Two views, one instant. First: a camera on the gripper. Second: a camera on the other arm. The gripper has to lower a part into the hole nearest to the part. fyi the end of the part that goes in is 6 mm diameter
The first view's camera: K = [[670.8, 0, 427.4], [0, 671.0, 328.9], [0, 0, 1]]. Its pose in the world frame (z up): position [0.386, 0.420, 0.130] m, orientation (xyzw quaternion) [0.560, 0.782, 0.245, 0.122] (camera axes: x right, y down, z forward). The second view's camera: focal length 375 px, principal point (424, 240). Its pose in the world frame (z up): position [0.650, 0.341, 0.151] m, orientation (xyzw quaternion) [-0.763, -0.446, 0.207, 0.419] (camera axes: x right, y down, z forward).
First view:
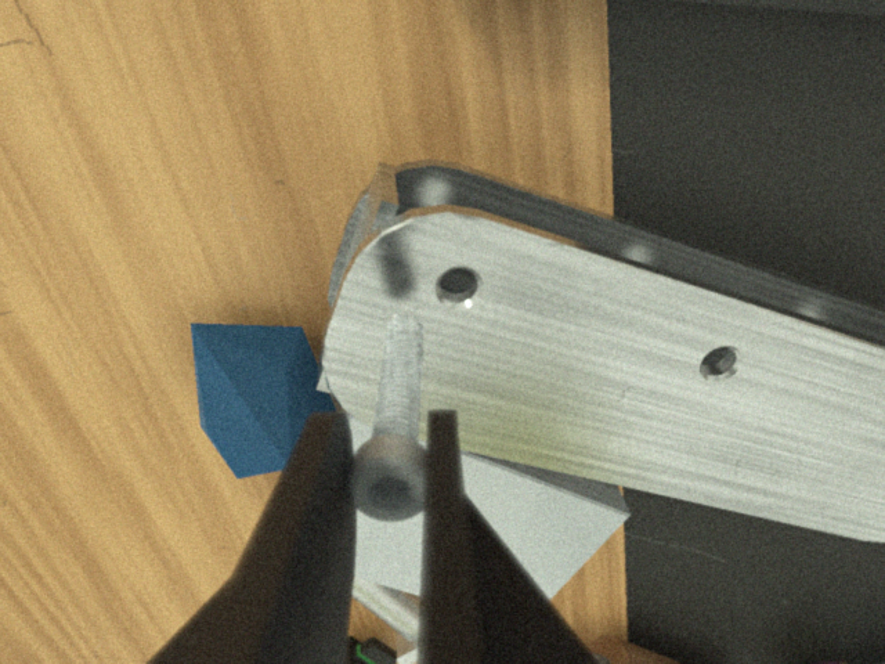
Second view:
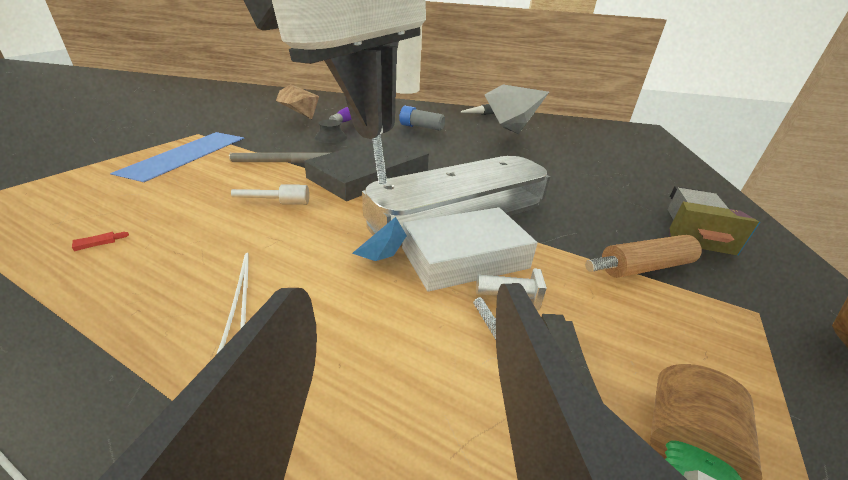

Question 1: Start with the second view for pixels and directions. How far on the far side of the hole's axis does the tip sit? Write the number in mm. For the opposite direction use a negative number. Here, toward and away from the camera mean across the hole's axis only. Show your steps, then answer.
The second view: tip at (382, 183), hole at (389, 186)
The first view: tip at (405, 328), hole at (459, 288)
Let g be the gap along the axis, d the offset away from the second view's camera, and s the offset to the right in the second view
s ≈ -4.4 mm
In the second view it looks 2.4 mm out along the axis: 0.9 g + 0.45 d = 2.4
In the first view it looks -10.2 mm across the axis (right is positive): 0.87 d + 0.48 s = -10.2
Solving: g = 7.3 mm, d = -9.3 mm
Final answer: -9.3

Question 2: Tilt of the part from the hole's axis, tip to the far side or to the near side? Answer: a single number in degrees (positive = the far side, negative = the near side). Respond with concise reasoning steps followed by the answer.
Tip at (382, 183)
30 mm back along its center line: (376, 141)
If it were straight, that would be at (382, 140)
The difference has a component of 0.3 px to the near side
At about 0.55 px/mm, that's 0.3 / 0.55 = 0.5 mm
Its tail end leans asin(0.5 / 30) = 1° that way, so its tip points to the far side
Final answer: 1

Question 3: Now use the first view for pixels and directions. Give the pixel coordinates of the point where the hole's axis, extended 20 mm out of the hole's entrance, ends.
(476, 351)

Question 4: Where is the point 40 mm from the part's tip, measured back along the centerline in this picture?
(390, 492)

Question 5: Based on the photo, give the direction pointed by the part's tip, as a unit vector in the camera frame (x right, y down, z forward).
[0.01, -0.45, 0.89]

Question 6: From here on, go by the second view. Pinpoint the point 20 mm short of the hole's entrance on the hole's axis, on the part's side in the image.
(389, 160)

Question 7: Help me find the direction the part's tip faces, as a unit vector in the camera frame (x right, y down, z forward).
[0.06, 0.81, 0.59]

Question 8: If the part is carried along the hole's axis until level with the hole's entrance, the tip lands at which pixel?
(382, 192)

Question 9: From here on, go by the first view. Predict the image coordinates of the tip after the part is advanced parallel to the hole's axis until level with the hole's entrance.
(403, 306)

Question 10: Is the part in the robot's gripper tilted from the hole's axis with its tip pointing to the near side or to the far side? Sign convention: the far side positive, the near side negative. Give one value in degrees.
5

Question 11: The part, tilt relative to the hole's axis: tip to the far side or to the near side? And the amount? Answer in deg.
far side, 5°
